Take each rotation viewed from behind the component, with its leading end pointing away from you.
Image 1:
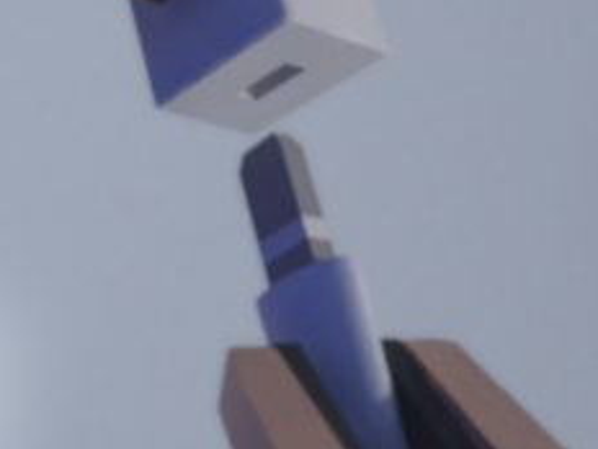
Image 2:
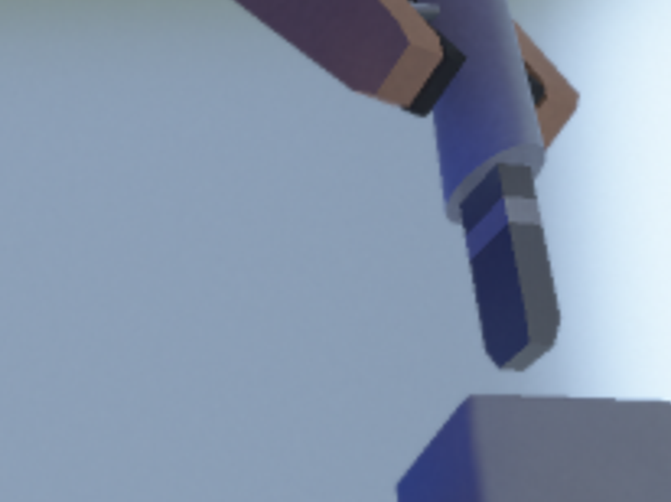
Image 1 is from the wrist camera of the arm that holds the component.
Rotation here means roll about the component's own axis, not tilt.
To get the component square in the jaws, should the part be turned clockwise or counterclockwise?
counterclockwise

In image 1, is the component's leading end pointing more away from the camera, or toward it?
away
